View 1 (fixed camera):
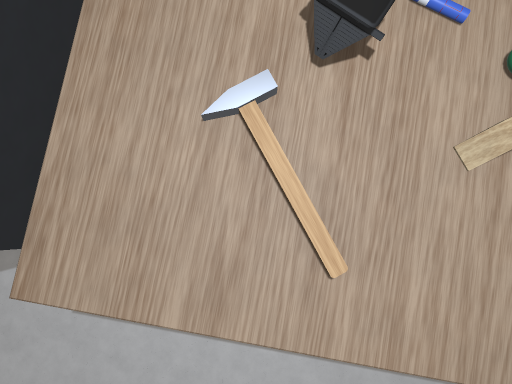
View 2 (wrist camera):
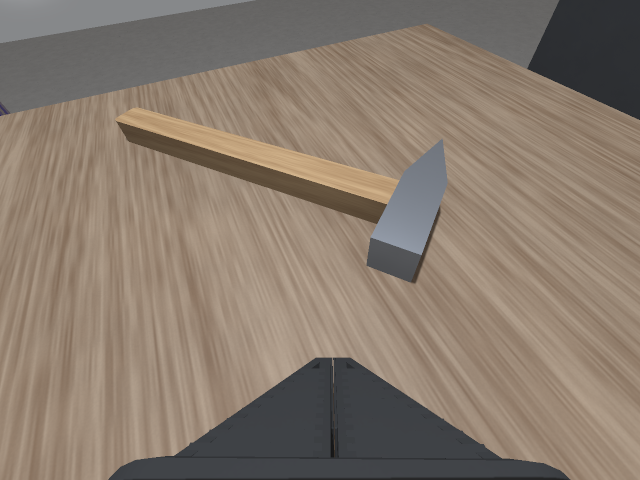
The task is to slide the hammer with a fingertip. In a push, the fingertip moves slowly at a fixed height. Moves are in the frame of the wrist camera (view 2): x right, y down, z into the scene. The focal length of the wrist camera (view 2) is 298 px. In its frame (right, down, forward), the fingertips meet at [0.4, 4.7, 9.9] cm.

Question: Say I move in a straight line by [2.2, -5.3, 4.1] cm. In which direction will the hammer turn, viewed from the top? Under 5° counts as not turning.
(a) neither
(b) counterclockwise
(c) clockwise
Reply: a

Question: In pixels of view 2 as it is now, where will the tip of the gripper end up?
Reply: [376, 226]
